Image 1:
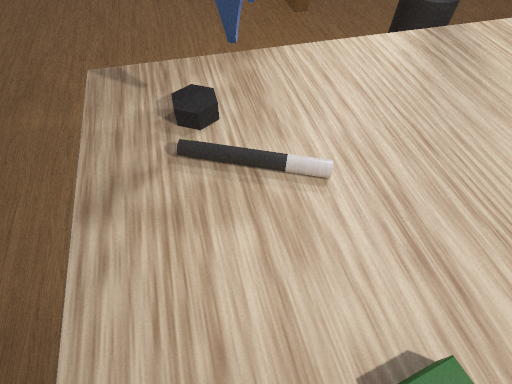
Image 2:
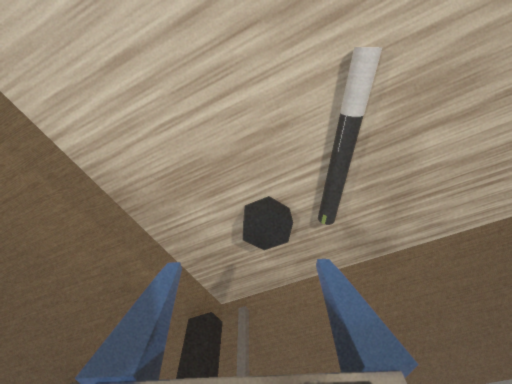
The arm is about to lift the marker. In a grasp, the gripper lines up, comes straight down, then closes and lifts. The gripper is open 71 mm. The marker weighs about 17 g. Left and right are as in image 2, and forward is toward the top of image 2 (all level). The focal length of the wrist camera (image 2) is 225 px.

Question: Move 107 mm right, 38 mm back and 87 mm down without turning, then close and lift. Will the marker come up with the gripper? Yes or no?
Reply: No

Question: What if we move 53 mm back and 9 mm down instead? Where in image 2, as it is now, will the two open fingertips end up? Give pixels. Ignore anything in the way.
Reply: (199, 304) and (302, 301)

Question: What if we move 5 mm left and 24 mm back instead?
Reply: (180, 291) and (301, 288)

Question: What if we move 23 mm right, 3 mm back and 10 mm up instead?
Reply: (223, 285) and (365, 281)

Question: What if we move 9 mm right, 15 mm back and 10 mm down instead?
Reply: (204, 266) and (322, 263)

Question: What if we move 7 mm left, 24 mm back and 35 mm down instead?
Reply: (188, 245) and (288, 243)

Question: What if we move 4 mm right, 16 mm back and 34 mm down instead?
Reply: (202, 238) and (305, 236)

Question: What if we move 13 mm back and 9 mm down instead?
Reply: (189, 266) and (309, 263)

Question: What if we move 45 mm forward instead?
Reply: (160, 194) and (332, 191)
